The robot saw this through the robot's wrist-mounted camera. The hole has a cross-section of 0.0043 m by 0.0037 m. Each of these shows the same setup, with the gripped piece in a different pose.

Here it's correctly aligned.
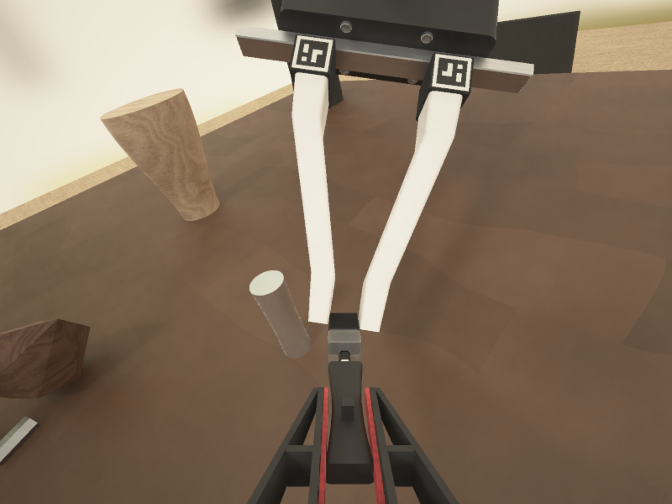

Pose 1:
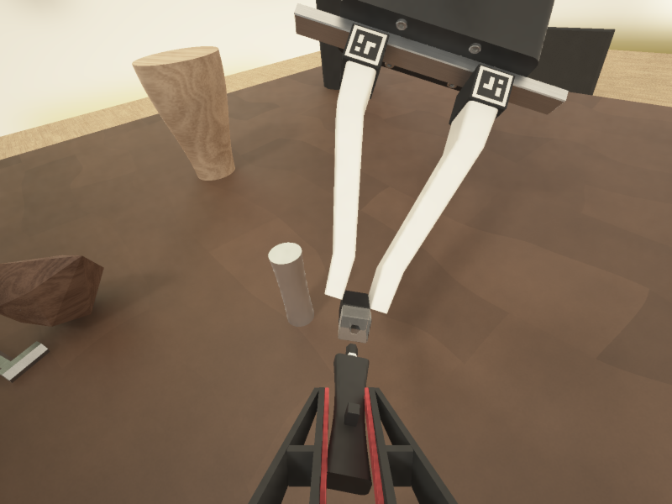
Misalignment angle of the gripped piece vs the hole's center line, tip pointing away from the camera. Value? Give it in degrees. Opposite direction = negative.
-5

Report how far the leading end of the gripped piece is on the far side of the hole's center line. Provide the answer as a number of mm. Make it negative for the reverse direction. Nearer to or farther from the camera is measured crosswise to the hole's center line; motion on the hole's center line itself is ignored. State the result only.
-2.3

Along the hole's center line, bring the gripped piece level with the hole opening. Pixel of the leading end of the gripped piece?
(351, 324)

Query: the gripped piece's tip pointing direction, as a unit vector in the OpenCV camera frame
[0.07, -0.41, 0.91]

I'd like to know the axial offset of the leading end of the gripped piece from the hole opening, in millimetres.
15.1 mm

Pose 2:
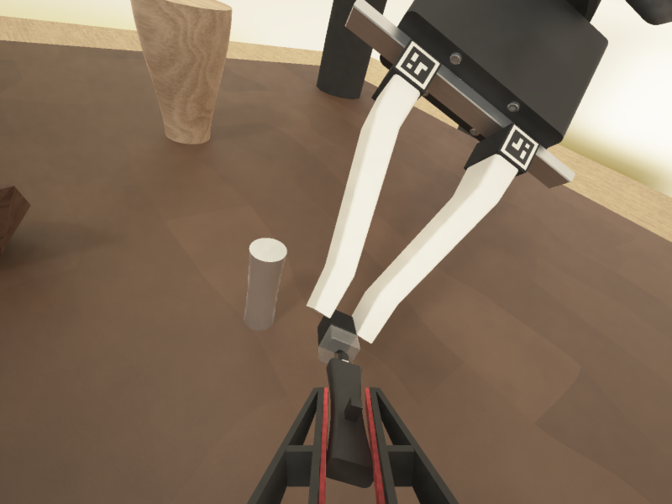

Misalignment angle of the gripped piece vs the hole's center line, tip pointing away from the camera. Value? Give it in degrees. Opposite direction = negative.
+4

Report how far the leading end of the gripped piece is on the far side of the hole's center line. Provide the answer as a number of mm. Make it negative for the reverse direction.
-0.8

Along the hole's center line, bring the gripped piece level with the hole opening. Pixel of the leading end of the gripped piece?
(342, 352)

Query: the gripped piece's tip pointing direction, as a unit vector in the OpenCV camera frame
[-0.01, -0.26, 0.96]

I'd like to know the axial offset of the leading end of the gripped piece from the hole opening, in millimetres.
2.4 mm

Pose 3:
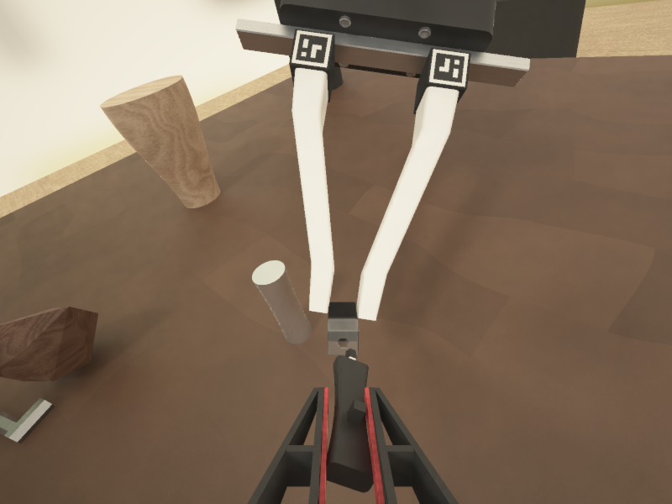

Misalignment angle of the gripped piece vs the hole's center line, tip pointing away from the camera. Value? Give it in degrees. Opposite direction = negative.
0

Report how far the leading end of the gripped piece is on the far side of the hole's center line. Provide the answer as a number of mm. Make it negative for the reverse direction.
-1.3

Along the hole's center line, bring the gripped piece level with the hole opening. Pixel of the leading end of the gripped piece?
(350, 339)

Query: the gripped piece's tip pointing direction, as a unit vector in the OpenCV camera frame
[0.05, -0.32, 0.95]

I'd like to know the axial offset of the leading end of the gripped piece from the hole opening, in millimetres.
8.3 mm

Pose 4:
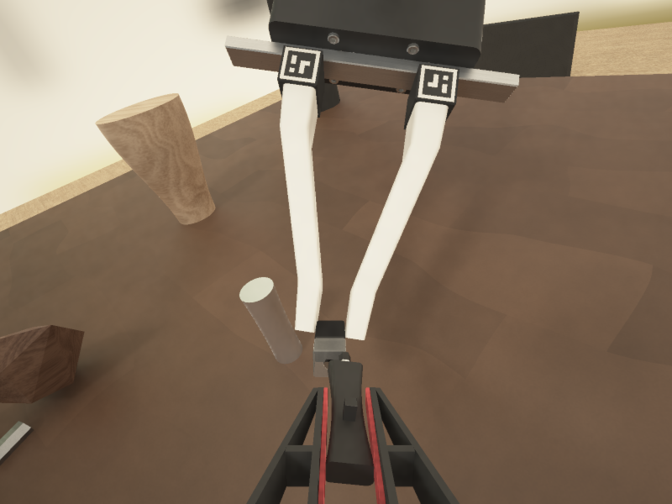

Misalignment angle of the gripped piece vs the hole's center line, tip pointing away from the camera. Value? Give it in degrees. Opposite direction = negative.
0

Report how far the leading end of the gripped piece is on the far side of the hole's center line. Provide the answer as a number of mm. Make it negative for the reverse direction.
-4.0

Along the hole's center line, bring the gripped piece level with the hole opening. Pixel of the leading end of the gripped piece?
(344, 354)

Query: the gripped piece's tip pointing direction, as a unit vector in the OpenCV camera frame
[0.00, -0.27, 0.96]

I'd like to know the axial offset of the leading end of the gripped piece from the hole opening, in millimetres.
1.1 mm

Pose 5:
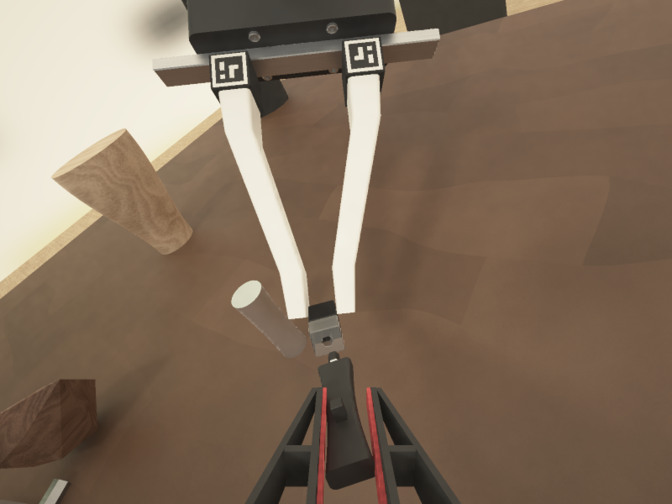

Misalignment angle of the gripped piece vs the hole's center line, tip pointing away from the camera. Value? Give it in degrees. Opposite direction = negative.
0

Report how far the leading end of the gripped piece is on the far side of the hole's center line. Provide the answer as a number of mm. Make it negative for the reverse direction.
+0.3

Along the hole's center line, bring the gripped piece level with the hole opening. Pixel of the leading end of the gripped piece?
(331, 341)

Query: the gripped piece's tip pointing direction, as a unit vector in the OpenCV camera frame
[-0.09, -0.28, 0.96]

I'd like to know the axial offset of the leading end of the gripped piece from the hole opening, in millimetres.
9.2 mm

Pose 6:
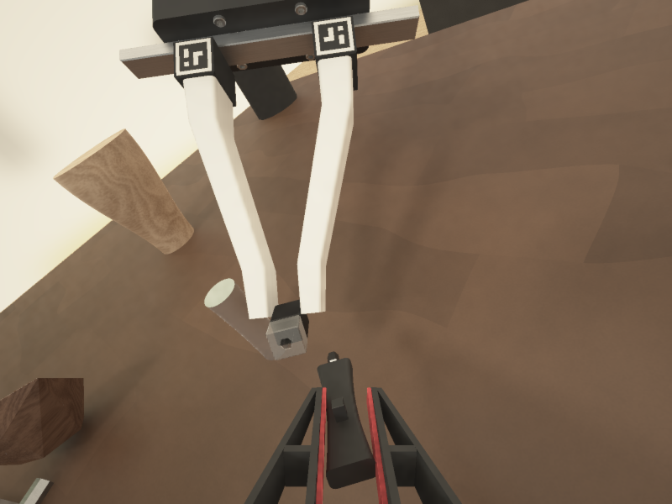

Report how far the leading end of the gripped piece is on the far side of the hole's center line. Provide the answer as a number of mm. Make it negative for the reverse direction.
+3.6

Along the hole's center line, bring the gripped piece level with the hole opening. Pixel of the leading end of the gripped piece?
(332, 355)

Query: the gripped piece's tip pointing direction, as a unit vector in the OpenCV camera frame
[-0.10, -0.28, 0.96]

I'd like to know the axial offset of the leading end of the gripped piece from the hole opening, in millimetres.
0.3 mm

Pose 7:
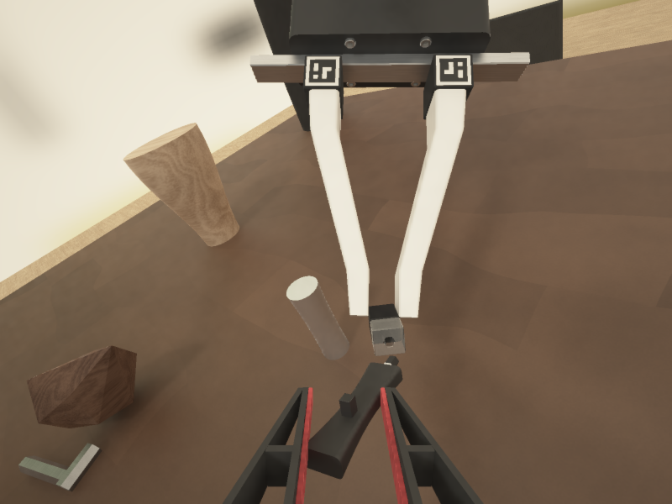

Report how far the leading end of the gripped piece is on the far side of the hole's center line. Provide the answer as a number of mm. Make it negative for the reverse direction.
+1.0

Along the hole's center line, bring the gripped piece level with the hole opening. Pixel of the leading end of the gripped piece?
(389, 344)

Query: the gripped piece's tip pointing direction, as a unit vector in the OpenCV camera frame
[0.50, -0.25, 0.83]

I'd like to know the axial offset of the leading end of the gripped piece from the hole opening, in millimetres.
10.9 mm
